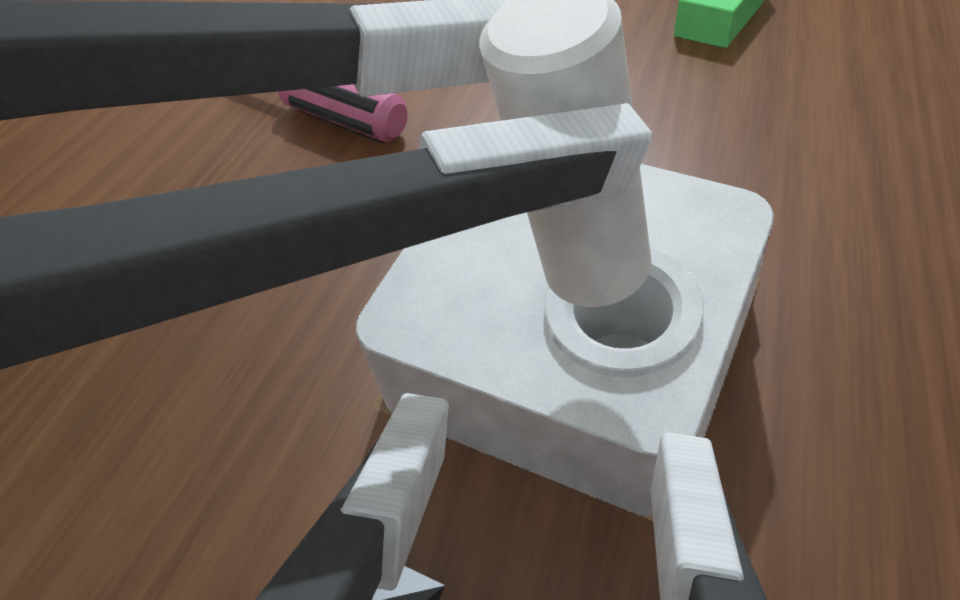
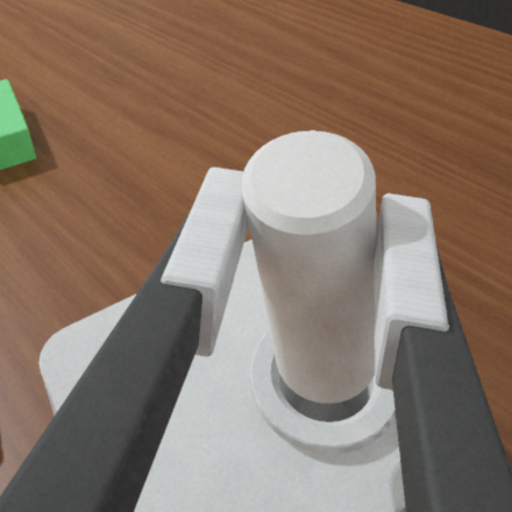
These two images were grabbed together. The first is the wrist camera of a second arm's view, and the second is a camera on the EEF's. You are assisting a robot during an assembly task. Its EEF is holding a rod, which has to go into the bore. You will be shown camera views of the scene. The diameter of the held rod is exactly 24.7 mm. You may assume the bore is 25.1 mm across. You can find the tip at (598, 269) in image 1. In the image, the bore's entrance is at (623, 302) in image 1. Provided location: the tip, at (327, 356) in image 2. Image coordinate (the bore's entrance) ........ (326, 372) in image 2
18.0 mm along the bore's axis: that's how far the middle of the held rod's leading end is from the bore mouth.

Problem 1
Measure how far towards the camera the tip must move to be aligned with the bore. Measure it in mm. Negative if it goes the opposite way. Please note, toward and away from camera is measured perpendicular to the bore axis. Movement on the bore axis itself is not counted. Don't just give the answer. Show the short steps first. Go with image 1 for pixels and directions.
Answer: Image 1: tip at (598, 269), bore at (623, 302)
Image 2: tip at (327, 356), bore at (326, 372)
Let g be the gap along the axis, d the offset away from image 1's camera, and s the offset to the right in image 1
s ≈ -6.2 mm
In image 1 it looks 7.3 mm out along the axis: 0.59 g + 0.81 d + 0.02 s = 7.3
In image 2 it looks 0.0 mm across the axis (right is positive): -0.85 d + 0.52 s = 0.0
Solving: g = 17.8 mm, d = -3.8 mm
Answer: -3.8

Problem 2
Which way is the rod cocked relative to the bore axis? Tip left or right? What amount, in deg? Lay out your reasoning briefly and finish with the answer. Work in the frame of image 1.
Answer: Tip at (598, 269)
50 mm back along its center line: (563, 99)
If it were straight, that would be at (599, 101)
The difference has a component of 36.6 px left
At about 5.45 px/mm, that's 36.6 / 5.45 = 6.7 mm
Its back end leans asin(6.7 / 50) = 8° that way, so its tip points right
Answer: 8° right

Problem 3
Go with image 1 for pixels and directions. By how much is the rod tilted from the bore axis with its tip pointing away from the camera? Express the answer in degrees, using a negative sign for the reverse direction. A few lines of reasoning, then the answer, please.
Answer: Tip at (598, 269)
50 mm back along its center line: (563, 99)
If it were straight, that would be at (599, 101)
The difference has a component of 4.2 px farther from the camera
At about 3.59 px/mm, that's 4.2 / 3.59 = 1.2 mm
Its back end leans asin(1.2 / 50) = 1° that way, so its tip points closer to the camera
Answer: -1

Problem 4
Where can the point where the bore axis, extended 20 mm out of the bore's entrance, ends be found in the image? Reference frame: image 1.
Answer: (625, 252)

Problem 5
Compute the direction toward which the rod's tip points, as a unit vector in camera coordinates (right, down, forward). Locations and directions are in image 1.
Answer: [0.24, 0.61, 0.75]

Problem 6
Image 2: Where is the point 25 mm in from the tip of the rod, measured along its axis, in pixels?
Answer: (321, 299)

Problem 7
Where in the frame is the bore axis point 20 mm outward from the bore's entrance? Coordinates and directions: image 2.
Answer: (329, 325)

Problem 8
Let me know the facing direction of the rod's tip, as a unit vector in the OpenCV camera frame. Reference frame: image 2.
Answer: [0.12, 0.75, 0.65]

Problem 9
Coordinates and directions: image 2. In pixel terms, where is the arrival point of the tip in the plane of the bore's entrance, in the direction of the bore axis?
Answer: (324, 397)

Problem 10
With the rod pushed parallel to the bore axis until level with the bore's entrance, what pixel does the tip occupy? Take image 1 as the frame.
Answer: (597, 314)

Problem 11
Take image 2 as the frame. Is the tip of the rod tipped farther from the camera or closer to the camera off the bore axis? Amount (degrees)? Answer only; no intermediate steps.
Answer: 6° farther

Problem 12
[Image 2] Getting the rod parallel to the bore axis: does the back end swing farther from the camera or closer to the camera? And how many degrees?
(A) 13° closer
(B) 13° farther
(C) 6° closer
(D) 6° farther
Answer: D
